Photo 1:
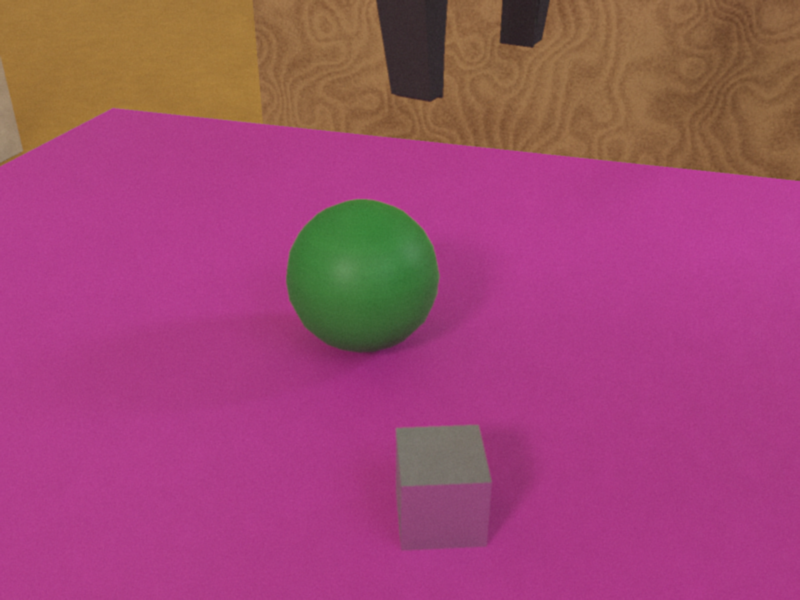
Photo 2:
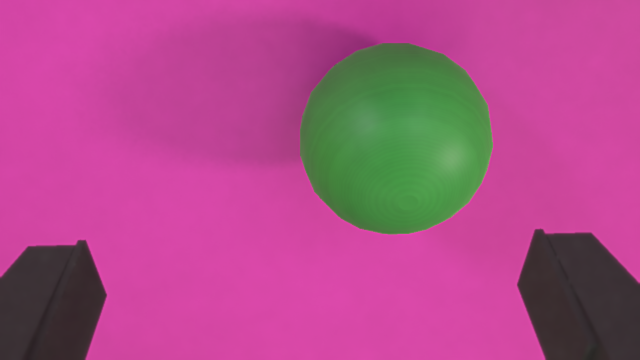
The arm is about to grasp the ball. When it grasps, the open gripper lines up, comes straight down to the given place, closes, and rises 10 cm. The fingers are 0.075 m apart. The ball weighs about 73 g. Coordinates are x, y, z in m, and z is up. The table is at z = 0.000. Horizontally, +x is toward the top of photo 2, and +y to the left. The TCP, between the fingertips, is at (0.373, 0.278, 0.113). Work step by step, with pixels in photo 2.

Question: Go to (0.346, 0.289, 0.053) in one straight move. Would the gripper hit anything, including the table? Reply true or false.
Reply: Path of the gripper's tip: (312, 262) to (271, 173)
Height above the table: 0.113 m to 0.053 m
After 0.057 m, a finger hits the ball at (413, 196).
Answer: true
